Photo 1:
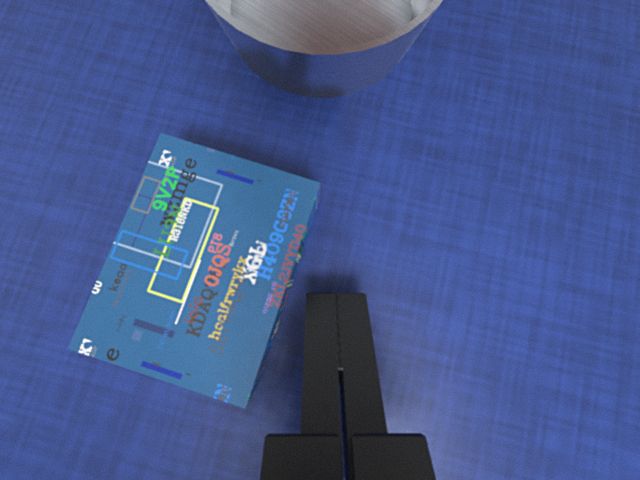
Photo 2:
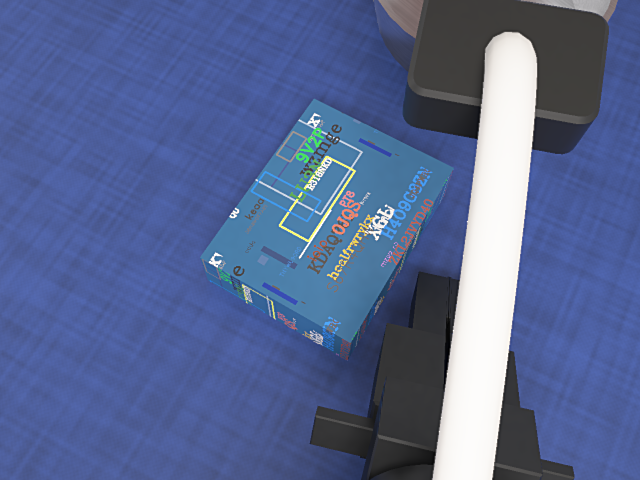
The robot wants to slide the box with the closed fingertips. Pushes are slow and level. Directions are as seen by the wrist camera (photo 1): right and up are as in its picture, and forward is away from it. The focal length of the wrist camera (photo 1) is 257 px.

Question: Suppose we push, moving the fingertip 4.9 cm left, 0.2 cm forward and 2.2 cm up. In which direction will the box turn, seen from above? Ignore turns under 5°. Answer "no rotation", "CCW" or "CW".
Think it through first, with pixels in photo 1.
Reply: The push goes from (334, 301) to (240, 257).
In photo 1, it goes mostly left.
The center of mass is at (213, 262). Projected to the push's height, it's at (218, 263).
The push's line passes above the center of mass.
Pushing left, above the center of mass, turns it counterclockwise.
Answer: CCW

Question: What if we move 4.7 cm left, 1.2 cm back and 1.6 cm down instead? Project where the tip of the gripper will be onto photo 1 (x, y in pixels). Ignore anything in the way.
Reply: (235, 341)
